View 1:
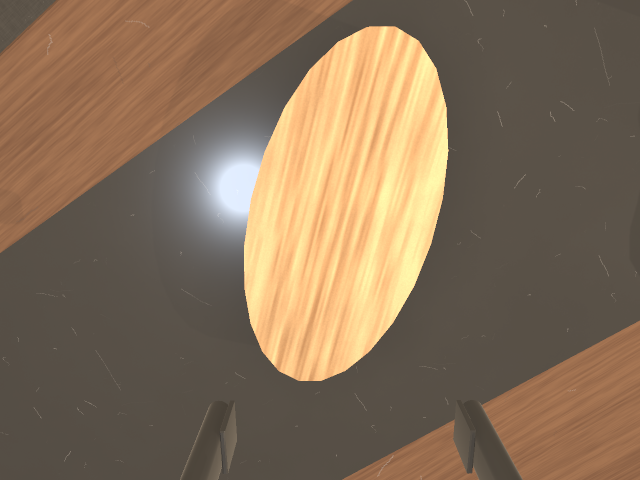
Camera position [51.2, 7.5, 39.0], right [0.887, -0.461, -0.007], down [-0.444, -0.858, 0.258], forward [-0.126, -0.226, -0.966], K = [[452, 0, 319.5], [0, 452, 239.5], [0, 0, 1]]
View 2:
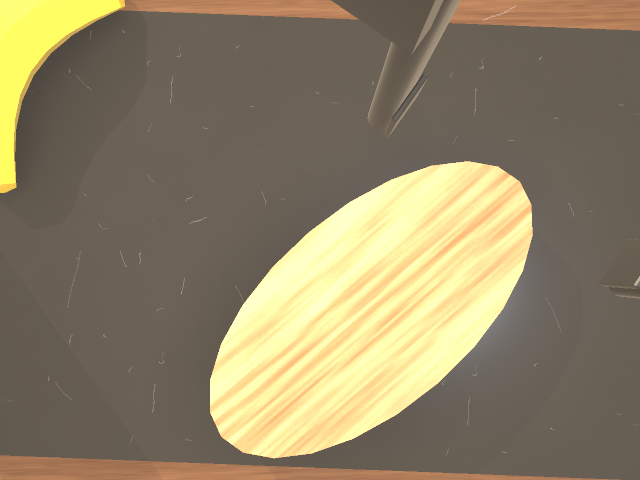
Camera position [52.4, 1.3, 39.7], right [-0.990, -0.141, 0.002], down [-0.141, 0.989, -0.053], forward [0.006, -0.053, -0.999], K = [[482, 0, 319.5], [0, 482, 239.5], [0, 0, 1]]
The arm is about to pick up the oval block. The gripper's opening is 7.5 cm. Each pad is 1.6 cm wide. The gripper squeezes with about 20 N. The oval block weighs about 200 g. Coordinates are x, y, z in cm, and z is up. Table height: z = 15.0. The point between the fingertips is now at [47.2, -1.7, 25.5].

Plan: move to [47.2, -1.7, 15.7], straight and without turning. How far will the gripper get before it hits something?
About 7.9 cm

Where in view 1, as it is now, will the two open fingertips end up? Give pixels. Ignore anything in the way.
[269, 305] and [404, 305]

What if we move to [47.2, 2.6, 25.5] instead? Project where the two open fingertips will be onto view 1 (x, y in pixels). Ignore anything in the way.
[168, 317] and [401, 316]

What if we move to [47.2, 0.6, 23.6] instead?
[215, 340] and [416, 339]

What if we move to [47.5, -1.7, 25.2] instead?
[245, 409] and [458, 409]

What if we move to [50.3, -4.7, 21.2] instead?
[347, 382] and [517, 382]

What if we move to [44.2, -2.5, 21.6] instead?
[202, 402] and [372, 402]

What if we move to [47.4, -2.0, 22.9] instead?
[255, 382] and [442, 382]

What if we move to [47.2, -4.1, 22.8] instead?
[278, 422] and [459, 422]

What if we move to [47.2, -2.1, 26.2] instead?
[237, 443] and [463, 442]
